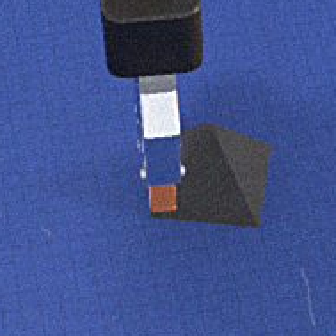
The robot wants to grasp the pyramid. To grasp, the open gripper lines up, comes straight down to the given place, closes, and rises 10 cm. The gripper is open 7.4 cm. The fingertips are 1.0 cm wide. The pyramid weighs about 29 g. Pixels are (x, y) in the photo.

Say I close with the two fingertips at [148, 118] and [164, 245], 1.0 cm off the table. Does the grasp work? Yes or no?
No
